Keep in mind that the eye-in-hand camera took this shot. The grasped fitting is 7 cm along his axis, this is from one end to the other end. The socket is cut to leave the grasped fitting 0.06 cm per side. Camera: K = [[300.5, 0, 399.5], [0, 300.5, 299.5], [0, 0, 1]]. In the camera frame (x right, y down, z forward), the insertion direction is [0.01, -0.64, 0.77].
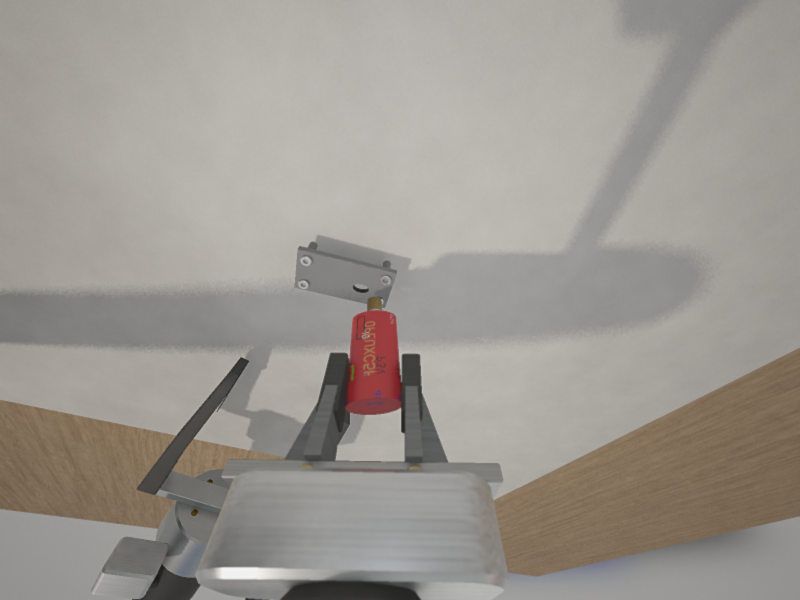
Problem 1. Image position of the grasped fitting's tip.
[374, 299]
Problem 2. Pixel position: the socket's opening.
[360, 288]
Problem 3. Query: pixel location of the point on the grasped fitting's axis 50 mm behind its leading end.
[374, 368]
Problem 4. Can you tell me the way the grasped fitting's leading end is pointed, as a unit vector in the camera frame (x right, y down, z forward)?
[-0.06, -0.66, 0.75]
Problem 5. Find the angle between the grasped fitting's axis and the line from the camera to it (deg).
41°
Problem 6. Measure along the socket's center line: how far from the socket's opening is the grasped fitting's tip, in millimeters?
6.7 mm
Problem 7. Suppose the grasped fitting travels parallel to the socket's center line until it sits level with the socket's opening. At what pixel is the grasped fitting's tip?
[375, 292]
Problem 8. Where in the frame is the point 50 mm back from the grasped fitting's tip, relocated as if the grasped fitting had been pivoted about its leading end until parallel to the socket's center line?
[366, 366]
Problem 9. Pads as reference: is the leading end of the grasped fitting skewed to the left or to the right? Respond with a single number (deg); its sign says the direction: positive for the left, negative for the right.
4
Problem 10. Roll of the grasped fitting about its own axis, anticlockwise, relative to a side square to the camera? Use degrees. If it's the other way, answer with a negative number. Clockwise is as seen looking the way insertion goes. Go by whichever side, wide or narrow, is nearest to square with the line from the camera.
5
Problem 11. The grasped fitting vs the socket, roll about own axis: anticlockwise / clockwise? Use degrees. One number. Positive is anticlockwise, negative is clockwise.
19
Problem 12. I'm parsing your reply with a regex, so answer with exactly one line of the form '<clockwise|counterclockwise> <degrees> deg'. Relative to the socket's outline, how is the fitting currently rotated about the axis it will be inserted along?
counterclockwise 19 deg
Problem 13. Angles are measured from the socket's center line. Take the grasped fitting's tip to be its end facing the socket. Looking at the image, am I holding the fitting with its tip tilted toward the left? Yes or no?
Yes
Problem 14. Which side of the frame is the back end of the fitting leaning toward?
Right
